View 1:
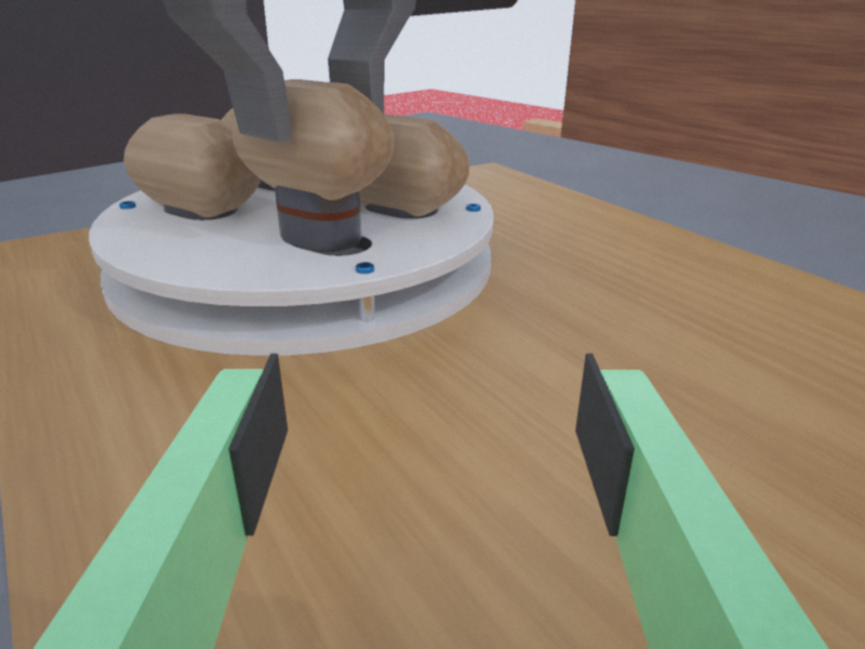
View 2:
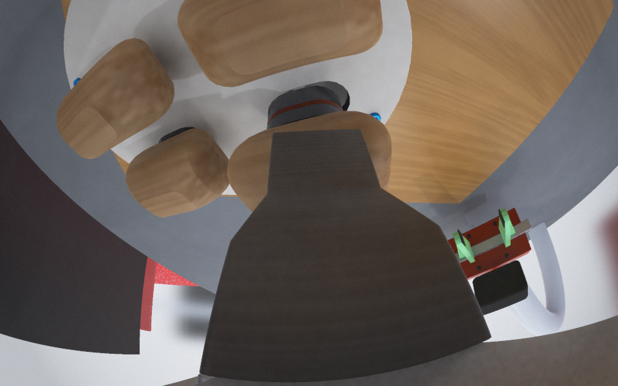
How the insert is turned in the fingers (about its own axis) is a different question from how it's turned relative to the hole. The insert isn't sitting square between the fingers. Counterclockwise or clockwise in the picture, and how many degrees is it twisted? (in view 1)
Counterclockwise, 12.7°

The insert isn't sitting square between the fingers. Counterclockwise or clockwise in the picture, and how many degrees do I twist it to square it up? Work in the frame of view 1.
Clockwise, 12.7°

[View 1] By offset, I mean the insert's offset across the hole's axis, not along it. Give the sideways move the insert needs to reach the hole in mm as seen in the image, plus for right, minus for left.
+3 mm

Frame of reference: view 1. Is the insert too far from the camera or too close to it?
Too far from the camera, by 3 mm.

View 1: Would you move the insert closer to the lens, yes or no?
Yes
